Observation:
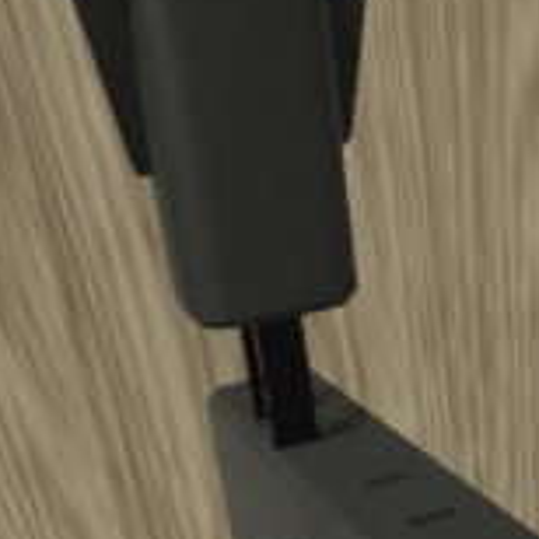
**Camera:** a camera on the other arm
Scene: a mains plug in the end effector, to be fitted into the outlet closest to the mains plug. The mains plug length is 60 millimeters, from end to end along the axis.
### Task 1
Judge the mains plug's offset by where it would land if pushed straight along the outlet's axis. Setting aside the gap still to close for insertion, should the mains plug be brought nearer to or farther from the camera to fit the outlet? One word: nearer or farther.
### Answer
farther

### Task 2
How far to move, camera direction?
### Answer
3.7 mm away from the camera.

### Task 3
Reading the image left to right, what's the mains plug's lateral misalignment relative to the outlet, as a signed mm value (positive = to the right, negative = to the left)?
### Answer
-4.9 mm
